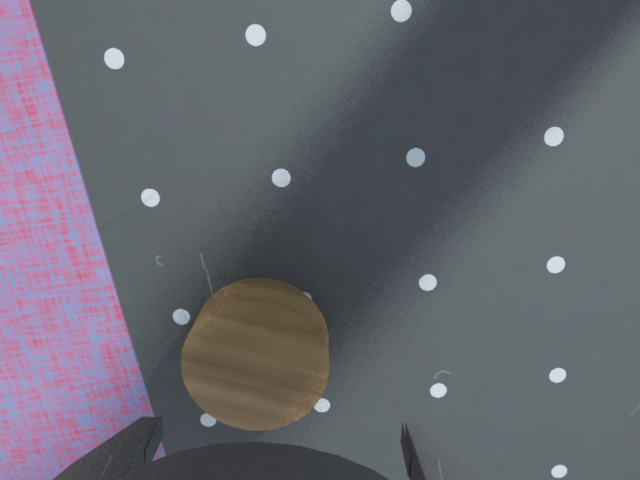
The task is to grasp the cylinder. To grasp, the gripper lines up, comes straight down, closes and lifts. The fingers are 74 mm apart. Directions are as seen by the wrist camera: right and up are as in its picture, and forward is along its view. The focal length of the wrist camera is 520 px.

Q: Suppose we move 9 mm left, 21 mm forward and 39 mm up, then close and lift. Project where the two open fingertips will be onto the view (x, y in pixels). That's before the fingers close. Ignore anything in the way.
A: (153, 293) and (364, 298)

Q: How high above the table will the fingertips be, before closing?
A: 12 mm

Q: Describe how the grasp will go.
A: It slips out as the fingers close.

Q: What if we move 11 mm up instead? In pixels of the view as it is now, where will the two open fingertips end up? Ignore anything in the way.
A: (162, 389) and (400, 395)
